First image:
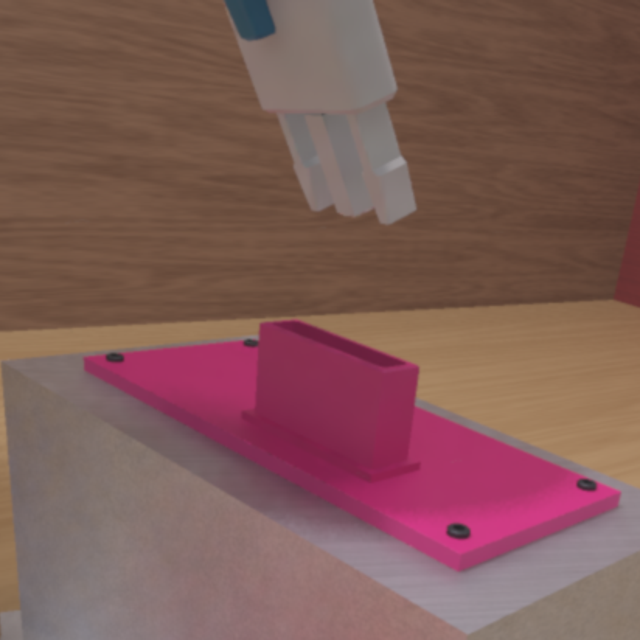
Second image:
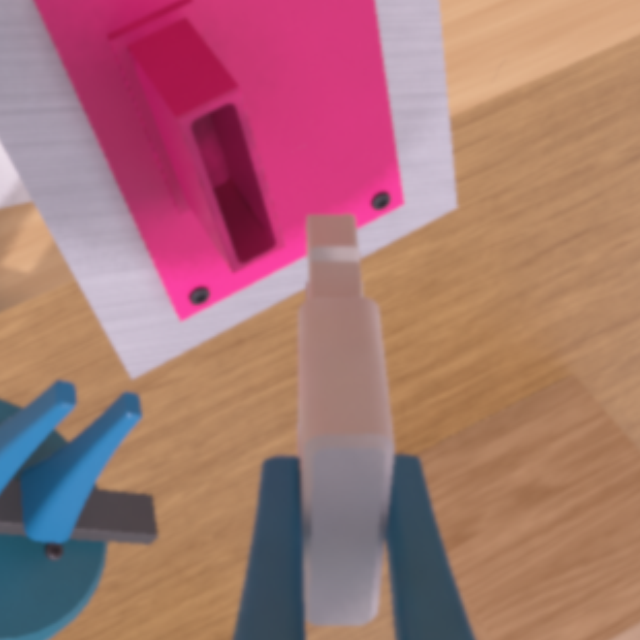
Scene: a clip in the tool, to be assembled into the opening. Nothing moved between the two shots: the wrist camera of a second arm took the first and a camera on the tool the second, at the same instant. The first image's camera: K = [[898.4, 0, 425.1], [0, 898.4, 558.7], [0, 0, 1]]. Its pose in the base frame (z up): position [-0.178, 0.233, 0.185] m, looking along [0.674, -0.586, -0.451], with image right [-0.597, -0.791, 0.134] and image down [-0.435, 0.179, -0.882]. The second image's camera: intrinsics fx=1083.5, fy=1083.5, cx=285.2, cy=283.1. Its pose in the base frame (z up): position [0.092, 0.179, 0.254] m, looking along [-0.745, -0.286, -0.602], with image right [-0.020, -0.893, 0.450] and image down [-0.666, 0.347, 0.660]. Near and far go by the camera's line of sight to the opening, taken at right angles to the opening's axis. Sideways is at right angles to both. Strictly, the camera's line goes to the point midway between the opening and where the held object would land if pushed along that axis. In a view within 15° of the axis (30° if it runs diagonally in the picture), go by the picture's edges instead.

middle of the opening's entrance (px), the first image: (336, 342)
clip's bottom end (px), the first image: (360, 209)
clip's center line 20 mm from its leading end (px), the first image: (324, 99)
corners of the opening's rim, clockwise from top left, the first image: (269, 323), (296, 320), (409, 363), (383, 367)
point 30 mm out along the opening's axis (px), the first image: (351, 185)
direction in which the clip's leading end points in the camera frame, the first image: [0.28, 0.76, 0.59]
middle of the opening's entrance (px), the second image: (236, 189)
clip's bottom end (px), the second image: (328, 296)
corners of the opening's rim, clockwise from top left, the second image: (188, 122), (233, 99), (277, 246), (239, 266)
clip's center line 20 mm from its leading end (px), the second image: (335, 401)
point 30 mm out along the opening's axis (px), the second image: (327, 319)
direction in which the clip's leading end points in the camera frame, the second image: [-0.01, -0.68, 0.73]
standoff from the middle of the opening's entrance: 26 mm
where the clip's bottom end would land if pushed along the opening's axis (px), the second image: (250, 186)
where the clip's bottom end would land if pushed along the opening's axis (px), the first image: (348, 342)
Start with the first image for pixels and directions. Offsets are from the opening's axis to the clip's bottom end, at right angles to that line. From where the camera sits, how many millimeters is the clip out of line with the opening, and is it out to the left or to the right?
2 mm, to the right
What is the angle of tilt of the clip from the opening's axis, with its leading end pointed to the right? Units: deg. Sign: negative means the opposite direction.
+24
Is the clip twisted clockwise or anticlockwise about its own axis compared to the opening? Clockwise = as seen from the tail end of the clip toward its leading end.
clockwise
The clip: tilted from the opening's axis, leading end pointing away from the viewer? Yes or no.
yes
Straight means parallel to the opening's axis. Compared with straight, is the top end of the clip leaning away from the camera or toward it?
Toward
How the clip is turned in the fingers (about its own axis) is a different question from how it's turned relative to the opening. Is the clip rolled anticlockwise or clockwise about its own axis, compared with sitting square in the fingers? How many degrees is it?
0°
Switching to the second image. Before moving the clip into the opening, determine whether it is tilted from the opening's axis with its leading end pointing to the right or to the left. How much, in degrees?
21° right
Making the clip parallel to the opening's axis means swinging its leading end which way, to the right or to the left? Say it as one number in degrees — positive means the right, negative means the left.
-21
